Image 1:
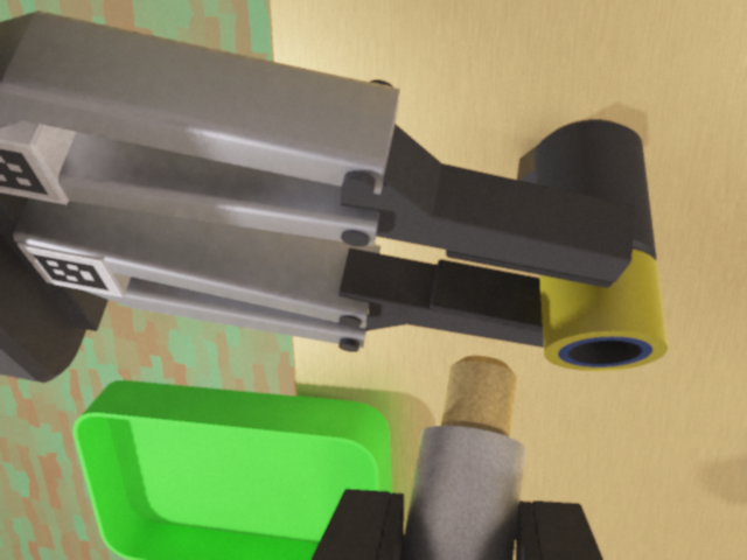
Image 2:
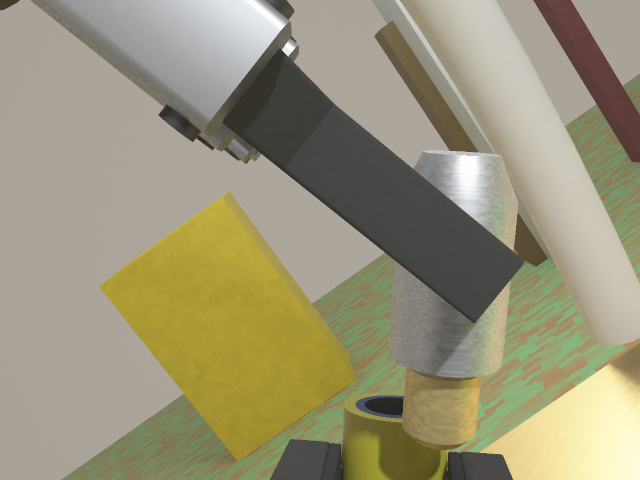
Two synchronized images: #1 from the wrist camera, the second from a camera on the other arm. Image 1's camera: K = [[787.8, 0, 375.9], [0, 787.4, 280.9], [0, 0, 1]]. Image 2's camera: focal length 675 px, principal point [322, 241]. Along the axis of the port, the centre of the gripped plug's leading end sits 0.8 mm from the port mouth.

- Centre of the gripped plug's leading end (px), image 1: [484, 363]
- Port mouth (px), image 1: [604, 352]
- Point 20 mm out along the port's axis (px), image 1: [615, 470]
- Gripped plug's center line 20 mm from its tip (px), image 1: [468, 476]
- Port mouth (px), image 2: [396, 406]
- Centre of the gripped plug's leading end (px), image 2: [437, 437]
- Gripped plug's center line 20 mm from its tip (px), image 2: [447, 319]
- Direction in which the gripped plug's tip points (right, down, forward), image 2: [-0.05, 0.98, 0.19]
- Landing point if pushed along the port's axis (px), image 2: [437, 441]
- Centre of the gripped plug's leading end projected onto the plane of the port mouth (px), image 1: [484, 359]
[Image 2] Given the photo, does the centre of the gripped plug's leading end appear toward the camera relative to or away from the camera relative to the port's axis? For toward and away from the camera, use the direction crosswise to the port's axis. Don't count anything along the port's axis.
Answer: Toward
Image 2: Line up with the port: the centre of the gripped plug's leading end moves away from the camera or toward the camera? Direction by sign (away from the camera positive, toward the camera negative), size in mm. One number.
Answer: 19.1
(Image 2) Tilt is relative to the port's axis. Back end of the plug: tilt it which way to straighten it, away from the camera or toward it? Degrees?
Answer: Away from the camera, 9°
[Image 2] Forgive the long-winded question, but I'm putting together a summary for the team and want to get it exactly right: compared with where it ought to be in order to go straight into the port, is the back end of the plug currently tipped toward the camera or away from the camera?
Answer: Toward
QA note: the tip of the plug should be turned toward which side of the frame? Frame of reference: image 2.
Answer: Right
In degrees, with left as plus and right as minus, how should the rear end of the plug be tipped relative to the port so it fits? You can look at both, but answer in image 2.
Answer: +2°
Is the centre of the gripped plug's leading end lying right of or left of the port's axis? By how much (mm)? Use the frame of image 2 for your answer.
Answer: 7.5 mm right
